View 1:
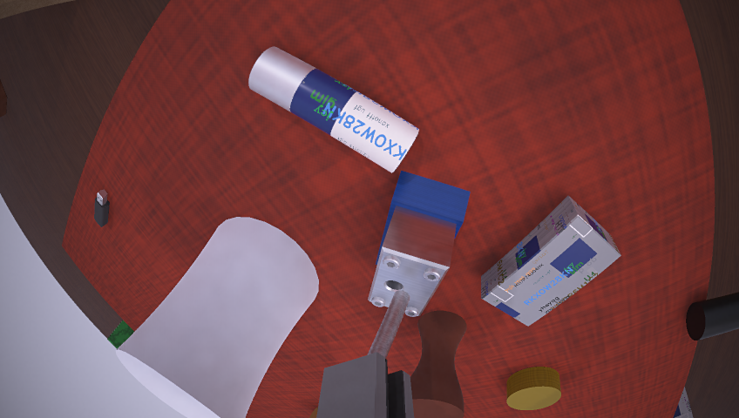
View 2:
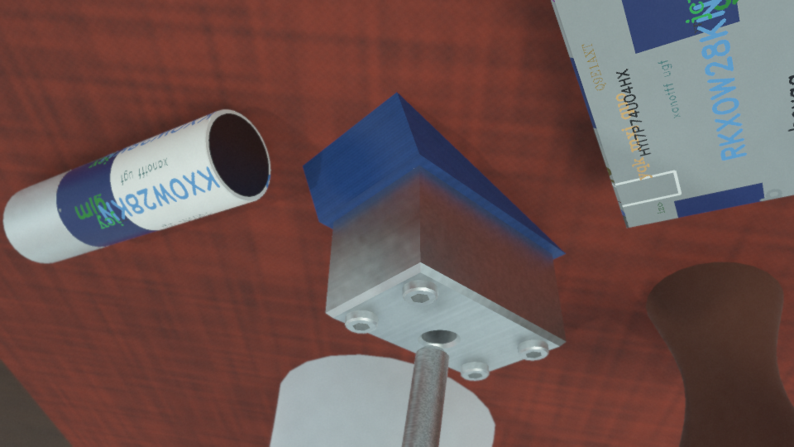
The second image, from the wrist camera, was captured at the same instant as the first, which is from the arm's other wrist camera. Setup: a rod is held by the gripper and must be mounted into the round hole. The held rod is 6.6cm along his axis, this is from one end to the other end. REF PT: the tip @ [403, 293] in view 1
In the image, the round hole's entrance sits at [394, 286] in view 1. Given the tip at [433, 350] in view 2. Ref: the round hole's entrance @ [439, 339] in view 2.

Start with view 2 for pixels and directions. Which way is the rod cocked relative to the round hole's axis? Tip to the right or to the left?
right
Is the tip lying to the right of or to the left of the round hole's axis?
left
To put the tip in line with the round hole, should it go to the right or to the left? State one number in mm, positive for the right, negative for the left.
1.3
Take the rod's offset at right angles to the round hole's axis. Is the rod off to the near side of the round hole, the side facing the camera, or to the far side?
near
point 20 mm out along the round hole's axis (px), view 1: [382, 325]
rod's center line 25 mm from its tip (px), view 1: [383, 342]
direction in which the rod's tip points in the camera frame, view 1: [0.37, -0.58, 0.73]
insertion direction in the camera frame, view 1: [0.28, -0.69, 0.67]
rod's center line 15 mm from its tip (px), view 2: [423, 421]
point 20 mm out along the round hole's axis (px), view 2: [442, 429]
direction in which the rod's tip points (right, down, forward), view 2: [0.16, -0.80, 0.58]
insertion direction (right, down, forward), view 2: [0.01, -0.81, 0.59]
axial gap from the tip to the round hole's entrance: 6.1 mm
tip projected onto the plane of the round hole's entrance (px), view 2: [432, 323]
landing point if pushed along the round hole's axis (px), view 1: [406, 282]
